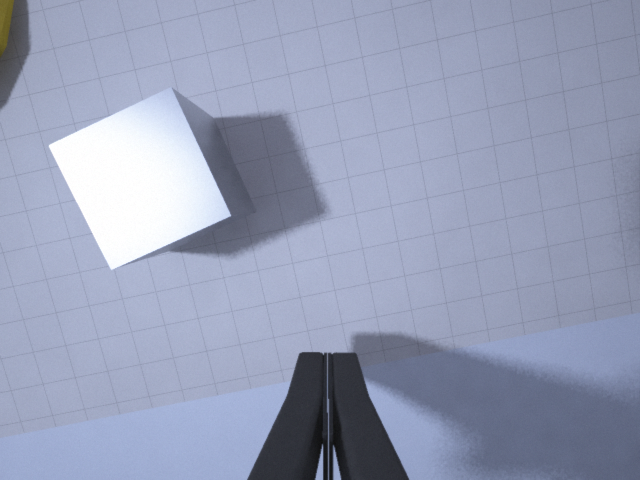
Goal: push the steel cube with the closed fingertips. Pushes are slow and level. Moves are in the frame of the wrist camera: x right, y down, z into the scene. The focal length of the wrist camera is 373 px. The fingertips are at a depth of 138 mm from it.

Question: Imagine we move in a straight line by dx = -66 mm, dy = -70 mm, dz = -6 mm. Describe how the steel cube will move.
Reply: It slides, and turns clockwise by about 25° (seen from above).

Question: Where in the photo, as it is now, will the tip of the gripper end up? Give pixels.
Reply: (141, 184)

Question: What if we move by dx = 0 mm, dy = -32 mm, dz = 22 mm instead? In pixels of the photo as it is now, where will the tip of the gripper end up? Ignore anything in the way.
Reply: (326, 282)
